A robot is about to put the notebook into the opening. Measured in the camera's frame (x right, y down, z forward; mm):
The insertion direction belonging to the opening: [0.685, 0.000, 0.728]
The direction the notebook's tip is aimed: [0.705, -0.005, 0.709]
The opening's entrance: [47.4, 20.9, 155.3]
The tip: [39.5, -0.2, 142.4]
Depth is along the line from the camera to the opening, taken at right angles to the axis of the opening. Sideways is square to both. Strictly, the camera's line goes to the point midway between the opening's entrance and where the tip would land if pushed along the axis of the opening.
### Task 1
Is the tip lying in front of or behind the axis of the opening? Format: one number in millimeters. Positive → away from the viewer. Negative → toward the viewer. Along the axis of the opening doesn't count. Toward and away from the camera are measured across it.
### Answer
-6.1
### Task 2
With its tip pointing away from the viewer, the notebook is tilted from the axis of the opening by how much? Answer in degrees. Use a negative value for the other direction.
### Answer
-2
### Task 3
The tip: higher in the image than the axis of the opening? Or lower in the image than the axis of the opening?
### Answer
higher
